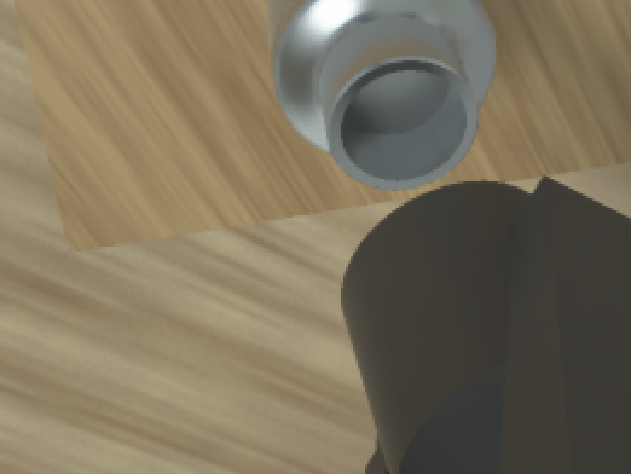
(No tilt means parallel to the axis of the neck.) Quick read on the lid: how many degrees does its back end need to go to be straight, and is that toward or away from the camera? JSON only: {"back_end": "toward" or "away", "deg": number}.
{"back_end": "toward", "deg": 5}

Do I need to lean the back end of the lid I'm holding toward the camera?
Yes.

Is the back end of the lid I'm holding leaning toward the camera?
No.

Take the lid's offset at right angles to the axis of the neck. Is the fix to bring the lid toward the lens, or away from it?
Toward the lens, 2.8 mm.

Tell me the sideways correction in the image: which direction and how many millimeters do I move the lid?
Left, 0.7 mm

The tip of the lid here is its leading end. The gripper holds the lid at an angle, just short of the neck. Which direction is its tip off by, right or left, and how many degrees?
Left, 5 degrees

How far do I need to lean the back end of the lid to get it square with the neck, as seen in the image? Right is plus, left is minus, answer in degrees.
-5°
